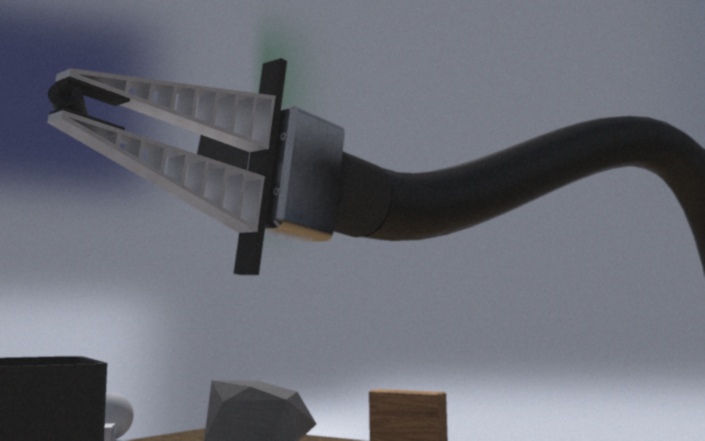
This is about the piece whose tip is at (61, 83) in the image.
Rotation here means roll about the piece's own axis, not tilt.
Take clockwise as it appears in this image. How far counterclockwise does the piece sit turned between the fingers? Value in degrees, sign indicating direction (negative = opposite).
+16
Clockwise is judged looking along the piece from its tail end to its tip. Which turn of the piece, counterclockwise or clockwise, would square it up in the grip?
counterclockwise
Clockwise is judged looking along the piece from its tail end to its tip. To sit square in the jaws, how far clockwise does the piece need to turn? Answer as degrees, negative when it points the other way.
-16
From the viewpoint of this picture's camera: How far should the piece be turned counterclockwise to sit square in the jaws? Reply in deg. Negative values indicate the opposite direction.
-16
